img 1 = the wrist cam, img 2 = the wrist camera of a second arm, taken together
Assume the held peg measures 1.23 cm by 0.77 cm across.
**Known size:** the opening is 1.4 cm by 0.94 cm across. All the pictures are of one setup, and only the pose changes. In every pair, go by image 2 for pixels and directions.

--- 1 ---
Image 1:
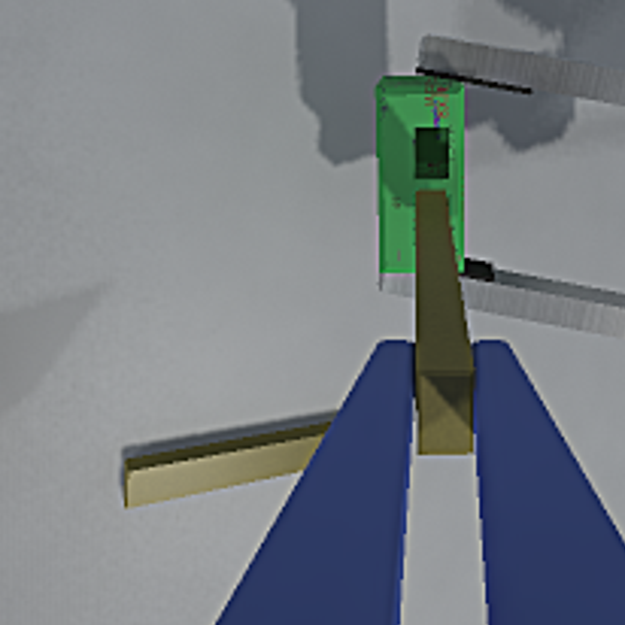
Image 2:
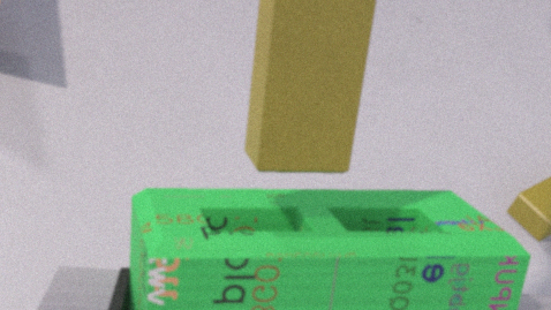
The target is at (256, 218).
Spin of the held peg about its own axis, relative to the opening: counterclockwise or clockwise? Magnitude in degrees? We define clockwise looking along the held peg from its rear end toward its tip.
1° clockwise

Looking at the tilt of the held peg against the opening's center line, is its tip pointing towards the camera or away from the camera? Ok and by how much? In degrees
2° away

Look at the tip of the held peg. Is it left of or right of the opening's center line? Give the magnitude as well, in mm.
4 mm right

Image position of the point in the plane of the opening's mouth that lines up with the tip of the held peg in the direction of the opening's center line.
(288, 218)

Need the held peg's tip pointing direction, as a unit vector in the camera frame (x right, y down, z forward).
[-0.07, 0.89, 0.46]

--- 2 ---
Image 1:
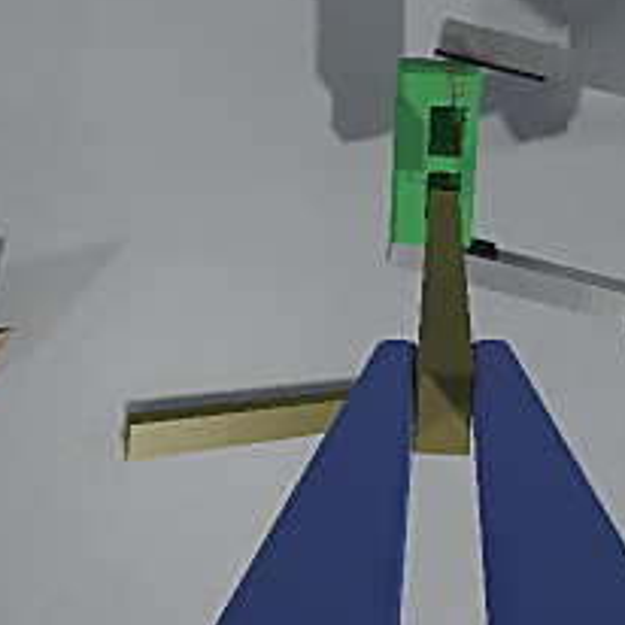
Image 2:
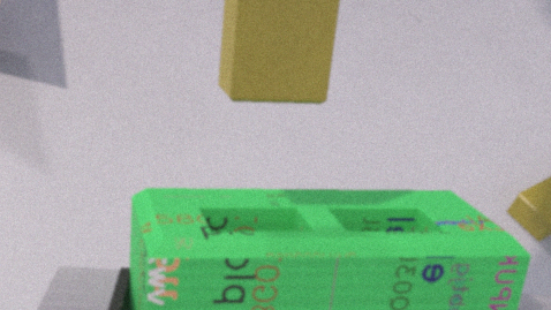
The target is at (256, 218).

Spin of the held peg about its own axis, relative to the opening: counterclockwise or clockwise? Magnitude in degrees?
0°

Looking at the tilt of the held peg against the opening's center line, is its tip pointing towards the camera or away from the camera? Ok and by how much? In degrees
0°

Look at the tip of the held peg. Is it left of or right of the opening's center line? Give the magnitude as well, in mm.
0 mm

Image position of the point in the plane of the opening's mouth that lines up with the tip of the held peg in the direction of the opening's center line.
(258, 218)

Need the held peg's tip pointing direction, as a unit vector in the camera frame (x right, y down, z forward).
[-0.06, 0.90, 0.42]

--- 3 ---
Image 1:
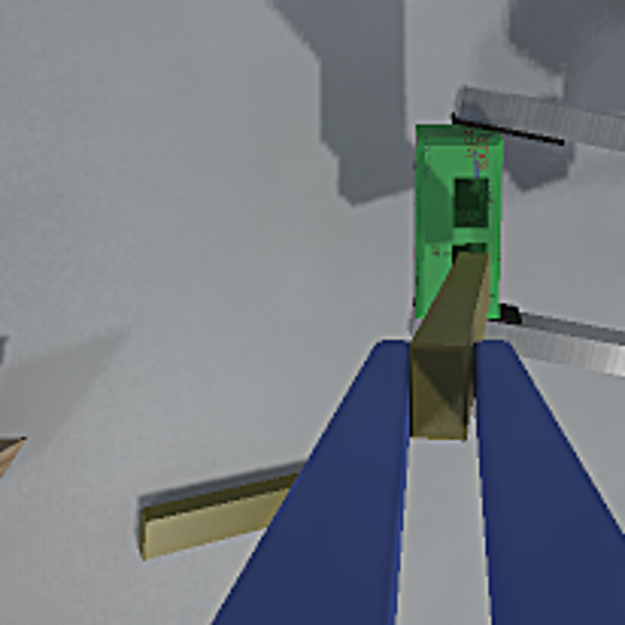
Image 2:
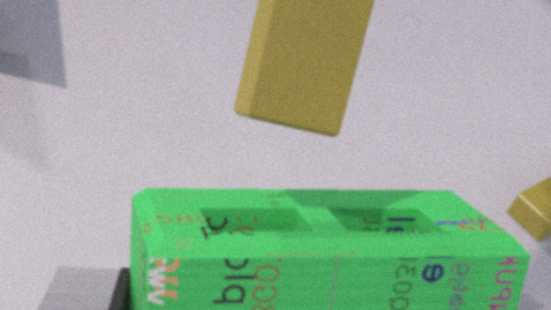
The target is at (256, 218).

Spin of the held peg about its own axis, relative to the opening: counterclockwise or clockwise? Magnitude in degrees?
1° counterclockwise

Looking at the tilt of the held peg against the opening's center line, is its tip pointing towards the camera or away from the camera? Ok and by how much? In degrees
13° towards

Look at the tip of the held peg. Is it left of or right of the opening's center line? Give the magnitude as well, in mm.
2 mm right

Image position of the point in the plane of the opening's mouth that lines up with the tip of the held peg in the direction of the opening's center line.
(273, 218)

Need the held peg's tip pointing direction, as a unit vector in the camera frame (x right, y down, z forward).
[-0.22, 0.95, 0.23]

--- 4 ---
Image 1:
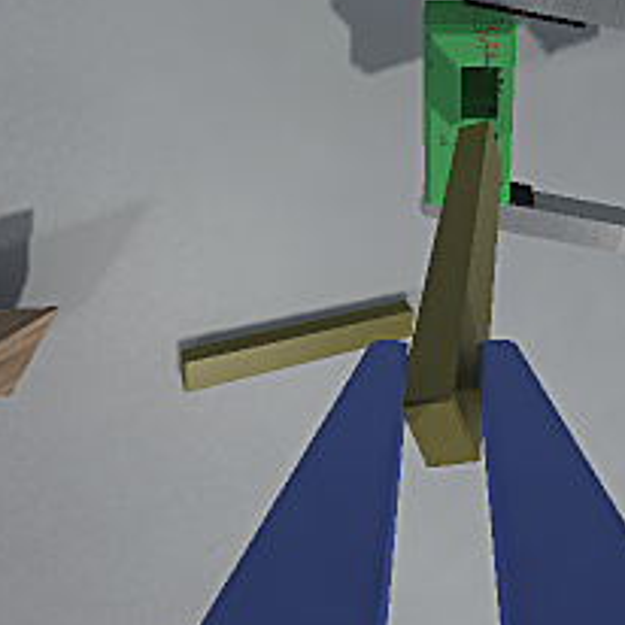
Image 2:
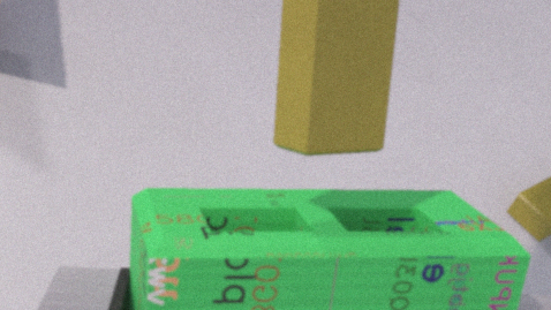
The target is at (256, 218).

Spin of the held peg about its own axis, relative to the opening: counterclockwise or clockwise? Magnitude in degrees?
18° counterclockwise

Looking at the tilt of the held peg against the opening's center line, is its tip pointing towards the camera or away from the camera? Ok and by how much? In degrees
6° towards

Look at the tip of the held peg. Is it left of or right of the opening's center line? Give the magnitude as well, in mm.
8 mm right

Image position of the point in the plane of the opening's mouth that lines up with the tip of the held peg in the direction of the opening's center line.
(318, 218)

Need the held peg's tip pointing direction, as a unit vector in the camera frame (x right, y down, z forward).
[-0.03, 0.95, 0.32]

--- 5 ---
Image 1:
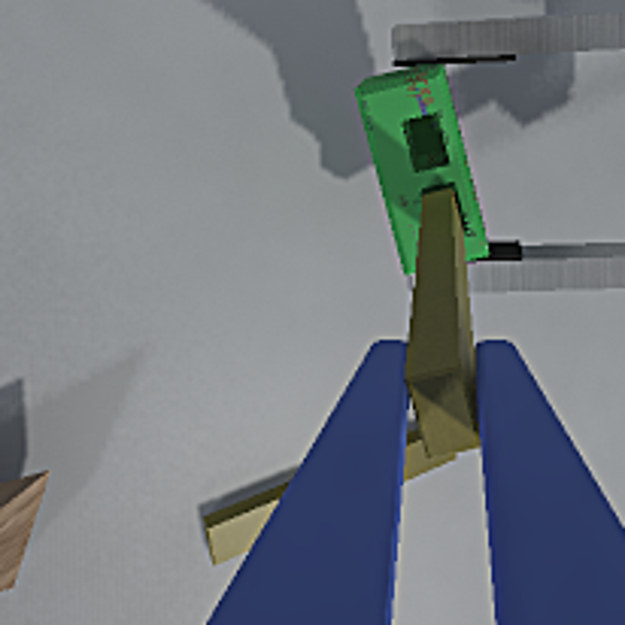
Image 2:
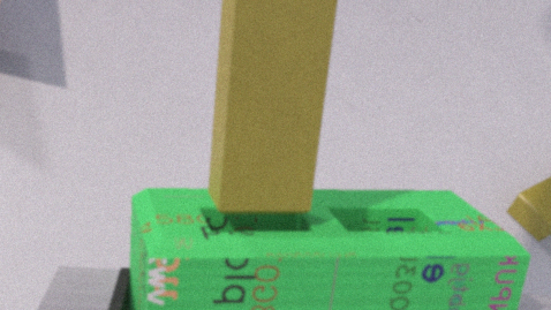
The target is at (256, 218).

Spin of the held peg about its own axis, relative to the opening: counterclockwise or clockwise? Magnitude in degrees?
0°

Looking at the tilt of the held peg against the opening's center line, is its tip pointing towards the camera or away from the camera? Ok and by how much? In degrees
0°

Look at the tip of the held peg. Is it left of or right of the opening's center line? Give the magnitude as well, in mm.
0 mm

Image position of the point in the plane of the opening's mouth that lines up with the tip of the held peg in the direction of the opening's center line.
(256, 218)

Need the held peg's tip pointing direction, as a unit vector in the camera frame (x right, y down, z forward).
[-0.06, 0.90, 0.43]

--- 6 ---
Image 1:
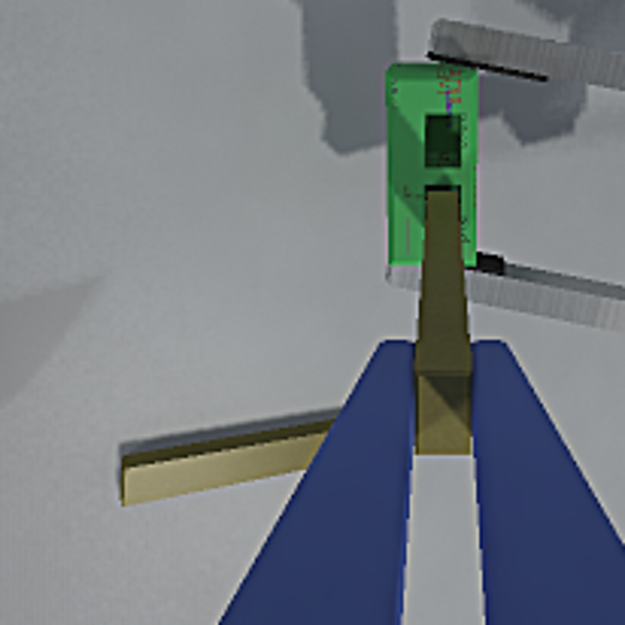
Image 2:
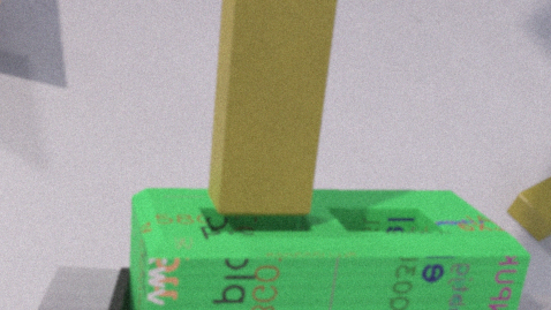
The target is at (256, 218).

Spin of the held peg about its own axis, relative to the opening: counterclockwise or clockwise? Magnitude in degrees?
0°

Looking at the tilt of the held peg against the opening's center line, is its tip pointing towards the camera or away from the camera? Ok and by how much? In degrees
0°

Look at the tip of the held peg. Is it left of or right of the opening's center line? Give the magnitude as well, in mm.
0 mm

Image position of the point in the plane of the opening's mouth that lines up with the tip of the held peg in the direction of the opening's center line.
(256, 218)

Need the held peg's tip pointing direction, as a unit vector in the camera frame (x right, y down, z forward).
[-0.06, 0.90, 0.43]
